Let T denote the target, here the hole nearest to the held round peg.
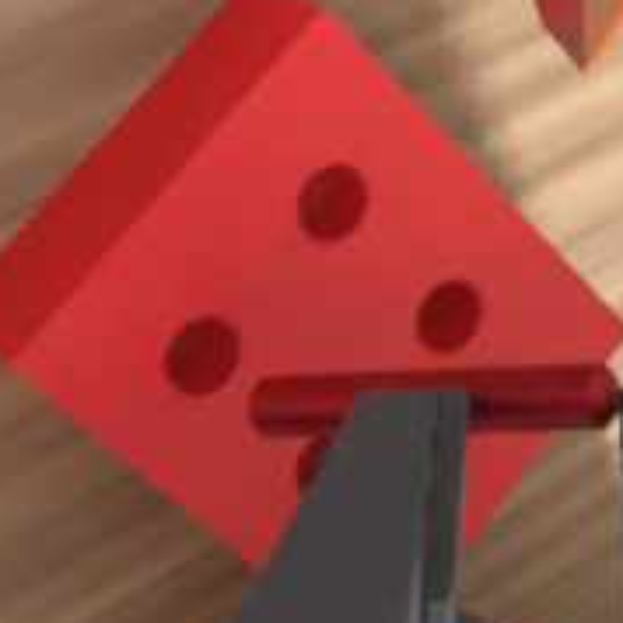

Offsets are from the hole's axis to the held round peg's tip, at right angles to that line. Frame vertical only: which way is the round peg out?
Toward the bottom

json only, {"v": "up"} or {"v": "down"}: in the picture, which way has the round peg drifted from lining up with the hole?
{"v": "down"}

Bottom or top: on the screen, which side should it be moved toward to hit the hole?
top

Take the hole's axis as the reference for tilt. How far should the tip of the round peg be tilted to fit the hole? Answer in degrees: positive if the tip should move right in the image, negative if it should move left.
+33°

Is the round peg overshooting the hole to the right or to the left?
right

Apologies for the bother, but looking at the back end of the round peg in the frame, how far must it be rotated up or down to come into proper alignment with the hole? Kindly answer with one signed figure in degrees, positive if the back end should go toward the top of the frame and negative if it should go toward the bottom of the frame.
-10°
